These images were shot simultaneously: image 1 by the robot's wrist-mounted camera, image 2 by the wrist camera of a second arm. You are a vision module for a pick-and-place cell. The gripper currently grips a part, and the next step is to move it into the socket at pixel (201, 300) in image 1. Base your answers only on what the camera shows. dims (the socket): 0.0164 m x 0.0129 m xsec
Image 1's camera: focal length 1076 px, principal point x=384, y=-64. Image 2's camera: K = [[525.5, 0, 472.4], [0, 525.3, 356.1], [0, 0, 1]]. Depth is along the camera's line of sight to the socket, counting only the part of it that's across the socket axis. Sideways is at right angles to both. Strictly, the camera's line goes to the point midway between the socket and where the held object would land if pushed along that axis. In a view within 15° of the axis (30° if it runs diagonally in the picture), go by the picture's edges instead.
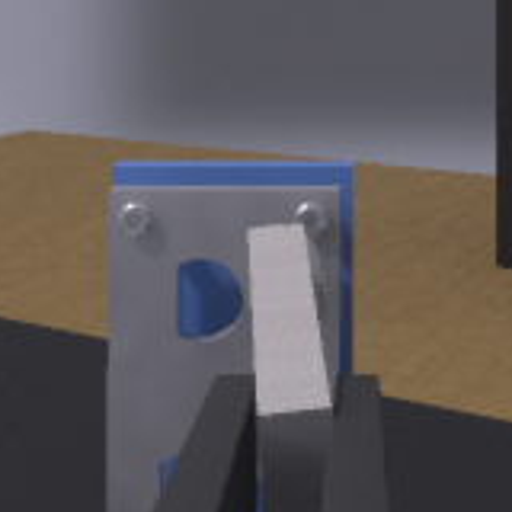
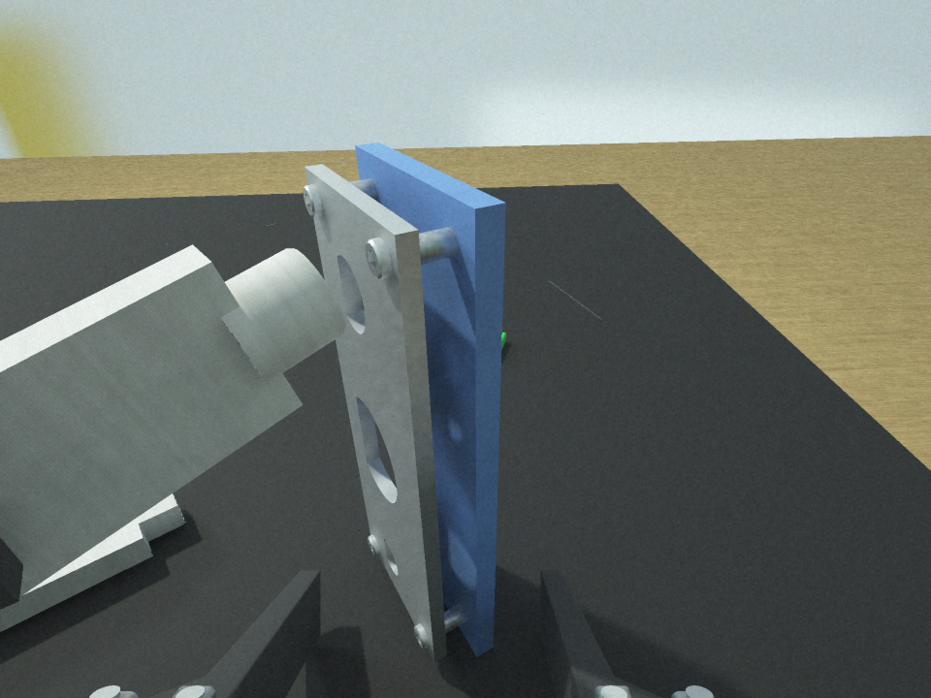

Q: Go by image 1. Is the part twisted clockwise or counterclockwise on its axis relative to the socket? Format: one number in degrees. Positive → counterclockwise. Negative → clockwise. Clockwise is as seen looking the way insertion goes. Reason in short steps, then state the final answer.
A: Across its leading end, its midline runs from x=243, y=265 to x=307, y=259
Matched to the socket, that would run from x=243, y=264 to x=307, y=260
So it's rolled about 2° counterclockwise
So: 2

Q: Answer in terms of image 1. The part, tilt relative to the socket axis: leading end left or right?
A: Left

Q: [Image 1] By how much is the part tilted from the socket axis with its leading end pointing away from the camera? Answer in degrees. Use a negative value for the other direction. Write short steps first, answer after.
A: Leading end at x=275, y=262
50 mm back along its center line: x=292, y=444
If it were straight, that would be at x=239, y=363
The difference has a component of 58.1 px away from the camera
At about 7.11 px/mm, that's 58.1 / 7.11 = 8.2 mm
Its back end leans asin(8.2 / 50) = 9° that way, so its leading end points towards the camera
So: -9

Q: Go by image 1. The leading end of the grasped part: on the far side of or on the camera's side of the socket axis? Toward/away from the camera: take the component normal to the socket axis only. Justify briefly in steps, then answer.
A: Image 1: leading end at x=275, y=262, socket at x=201, y=300
Image 2: leading end at x=318, y=290, socket at x=349, y=295
Let g be the gap along the axis, d the offset away from image 1's camera, and s the offset to the right in image 1
s ≈ 10.0 mm
In image 1 it looks -12.1 mm out along the axis: 0.34 g + 0.94 d - 0.06 s = -12.1
In image 2 it looks 4.7 mm out along the axis: 0.97 g + 0.2 d - 0.16 s = 4.7
Solving: g = 9.7 mm, d = -15.8 mm
So: Camera's side
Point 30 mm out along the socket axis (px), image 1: x=171, y=357
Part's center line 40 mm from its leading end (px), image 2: x=65, y=440
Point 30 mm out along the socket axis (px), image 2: x=189, y=335
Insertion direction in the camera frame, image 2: [0.86, -0.29, 0.43]
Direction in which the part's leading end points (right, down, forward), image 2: [0.74, -0.55, 0.38]
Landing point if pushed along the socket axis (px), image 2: x=373, y=277
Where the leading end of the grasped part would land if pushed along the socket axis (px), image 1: x=280, y=248
